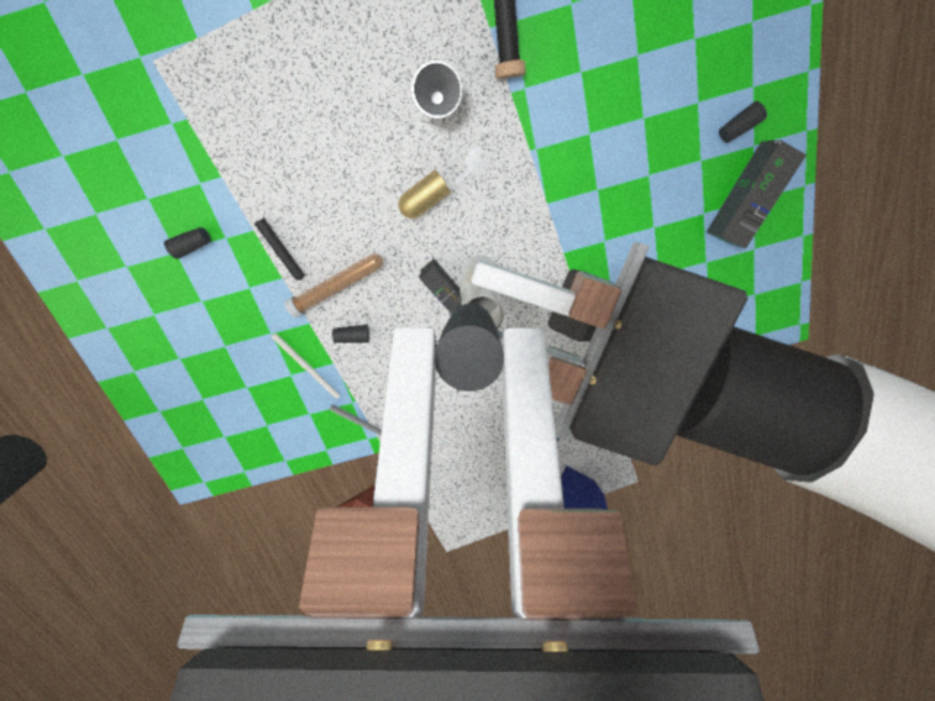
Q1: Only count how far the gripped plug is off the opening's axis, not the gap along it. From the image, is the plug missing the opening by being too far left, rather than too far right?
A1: Yes
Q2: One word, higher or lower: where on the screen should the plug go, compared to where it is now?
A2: lower
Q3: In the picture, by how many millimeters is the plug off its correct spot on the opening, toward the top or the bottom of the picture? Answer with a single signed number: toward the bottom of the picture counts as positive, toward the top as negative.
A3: -14 mm
